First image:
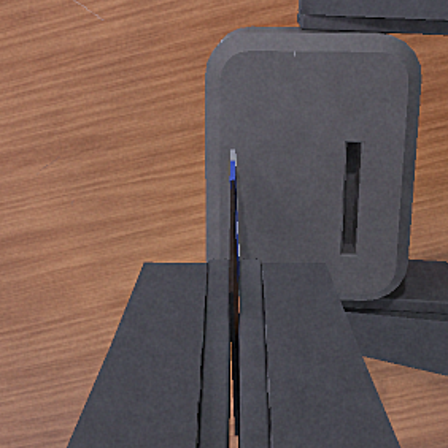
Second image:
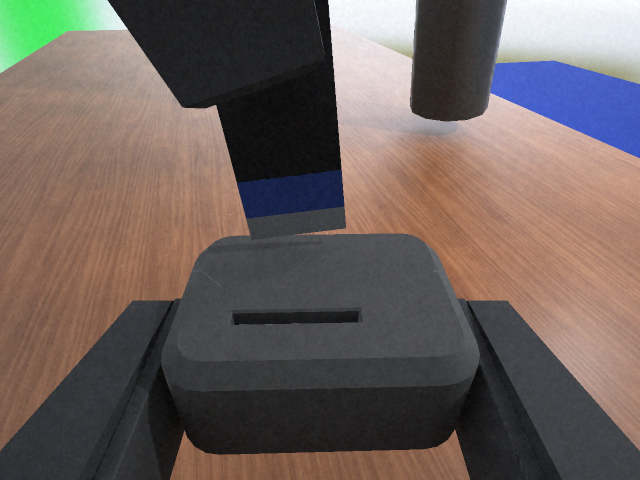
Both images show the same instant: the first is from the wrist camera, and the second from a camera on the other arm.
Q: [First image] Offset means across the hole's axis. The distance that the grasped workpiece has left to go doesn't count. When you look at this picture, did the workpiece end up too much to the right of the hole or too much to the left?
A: left
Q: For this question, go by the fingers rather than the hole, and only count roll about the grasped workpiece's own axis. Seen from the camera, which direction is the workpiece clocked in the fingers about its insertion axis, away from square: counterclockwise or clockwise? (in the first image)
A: counterclockwise
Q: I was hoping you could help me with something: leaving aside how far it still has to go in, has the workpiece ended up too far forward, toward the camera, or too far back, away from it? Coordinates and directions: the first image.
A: forward
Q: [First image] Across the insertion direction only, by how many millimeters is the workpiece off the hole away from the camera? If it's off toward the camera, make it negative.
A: -2.9 mm
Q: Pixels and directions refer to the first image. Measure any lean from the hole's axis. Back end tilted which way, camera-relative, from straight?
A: Away from the camera.
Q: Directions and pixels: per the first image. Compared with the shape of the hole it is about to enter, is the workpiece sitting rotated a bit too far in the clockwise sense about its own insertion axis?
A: No
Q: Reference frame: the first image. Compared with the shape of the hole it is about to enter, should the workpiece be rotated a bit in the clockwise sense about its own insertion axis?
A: Yes
